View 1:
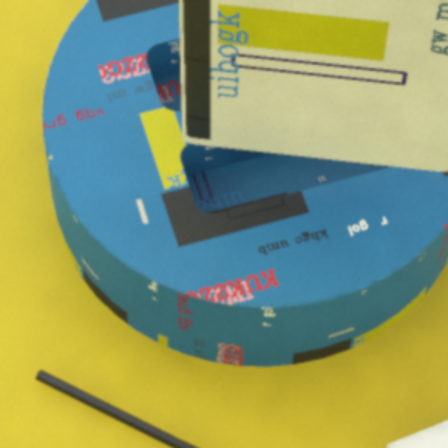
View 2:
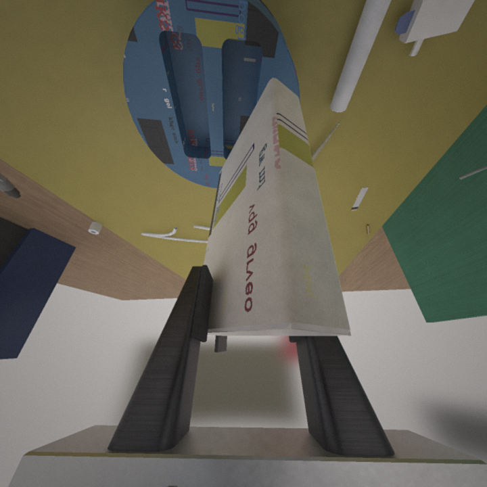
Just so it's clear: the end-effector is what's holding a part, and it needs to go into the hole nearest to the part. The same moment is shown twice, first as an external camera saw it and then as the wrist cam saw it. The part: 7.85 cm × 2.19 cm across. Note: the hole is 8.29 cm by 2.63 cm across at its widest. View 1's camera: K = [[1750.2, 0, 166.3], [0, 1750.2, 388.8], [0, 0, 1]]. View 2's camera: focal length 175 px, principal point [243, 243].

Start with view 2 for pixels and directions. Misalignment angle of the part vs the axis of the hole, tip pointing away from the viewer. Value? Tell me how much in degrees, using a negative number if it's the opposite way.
0
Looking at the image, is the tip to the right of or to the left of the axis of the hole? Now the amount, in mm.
Right, 10 mm
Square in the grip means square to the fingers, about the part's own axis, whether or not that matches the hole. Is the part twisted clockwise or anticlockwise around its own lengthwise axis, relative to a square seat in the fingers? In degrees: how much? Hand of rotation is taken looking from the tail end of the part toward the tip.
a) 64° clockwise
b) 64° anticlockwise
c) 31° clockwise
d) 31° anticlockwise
c
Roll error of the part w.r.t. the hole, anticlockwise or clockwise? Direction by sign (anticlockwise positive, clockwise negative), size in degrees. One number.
-25
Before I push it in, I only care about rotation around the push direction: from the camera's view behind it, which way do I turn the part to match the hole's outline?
Counterclockwise
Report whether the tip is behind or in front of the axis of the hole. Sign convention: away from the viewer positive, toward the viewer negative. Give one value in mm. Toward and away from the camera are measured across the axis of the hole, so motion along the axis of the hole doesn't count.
5
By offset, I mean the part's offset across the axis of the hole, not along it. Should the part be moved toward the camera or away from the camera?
toward the camera
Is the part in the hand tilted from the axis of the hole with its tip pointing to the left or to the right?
Right
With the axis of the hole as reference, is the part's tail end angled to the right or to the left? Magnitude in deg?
Left, 3°
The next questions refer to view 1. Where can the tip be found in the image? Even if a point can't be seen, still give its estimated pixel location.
[319, 128]
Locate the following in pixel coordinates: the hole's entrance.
[314, 148]
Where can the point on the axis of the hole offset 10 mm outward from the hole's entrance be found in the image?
[317, 131]
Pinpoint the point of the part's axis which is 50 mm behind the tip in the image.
[330, 22]
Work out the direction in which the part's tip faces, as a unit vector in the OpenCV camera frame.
[0.02, 0.44, 0.90]
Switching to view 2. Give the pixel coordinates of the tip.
[251, 143]
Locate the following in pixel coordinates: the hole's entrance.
[238, 115]
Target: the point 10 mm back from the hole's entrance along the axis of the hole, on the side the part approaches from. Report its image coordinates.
[238, 122]
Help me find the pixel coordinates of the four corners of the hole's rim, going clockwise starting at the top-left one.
[221, 37], [264, 42], [249, 162], [223, 160]
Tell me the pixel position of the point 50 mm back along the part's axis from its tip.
[249, 190]
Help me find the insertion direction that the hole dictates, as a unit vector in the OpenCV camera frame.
[0.00, -0.87, 0.49]
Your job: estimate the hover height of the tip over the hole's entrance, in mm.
30 mm
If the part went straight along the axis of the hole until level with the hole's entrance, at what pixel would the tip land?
[251, 122]
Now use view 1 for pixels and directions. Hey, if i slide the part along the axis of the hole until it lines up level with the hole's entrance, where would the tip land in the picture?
[313, 180]
